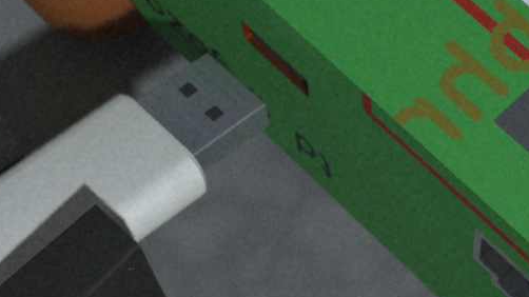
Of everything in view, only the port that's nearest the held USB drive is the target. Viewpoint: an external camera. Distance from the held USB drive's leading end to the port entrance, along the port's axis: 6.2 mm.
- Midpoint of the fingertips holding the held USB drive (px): (66, 194)
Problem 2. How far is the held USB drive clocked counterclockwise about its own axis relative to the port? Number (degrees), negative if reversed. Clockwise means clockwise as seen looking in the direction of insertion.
11
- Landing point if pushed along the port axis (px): (274, 57)
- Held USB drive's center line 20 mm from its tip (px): (112, 176)
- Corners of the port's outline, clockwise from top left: (240, 19), (307, 80), (309, 98), (243, 37)
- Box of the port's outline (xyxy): [240, 19, 309, 98]
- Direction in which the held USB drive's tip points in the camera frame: [0.74, -0.55, 0.39]
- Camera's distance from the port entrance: 23.6 cm
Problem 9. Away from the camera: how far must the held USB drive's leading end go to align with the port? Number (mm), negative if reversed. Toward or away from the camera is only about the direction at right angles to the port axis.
-0.1
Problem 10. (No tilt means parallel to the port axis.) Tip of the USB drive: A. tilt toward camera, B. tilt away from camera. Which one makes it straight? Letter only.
A
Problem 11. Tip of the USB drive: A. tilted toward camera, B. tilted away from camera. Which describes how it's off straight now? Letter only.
B
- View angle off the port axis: 74°
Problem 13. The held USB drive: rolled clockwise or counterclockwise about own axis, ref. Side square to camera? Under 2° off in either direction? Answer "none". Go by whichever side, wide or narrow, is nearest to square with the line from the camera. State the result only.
Counterclockwise
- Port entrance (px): (275, 59)
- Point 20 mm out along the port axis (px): (157, 158)
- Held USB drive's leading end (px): (238, 88)
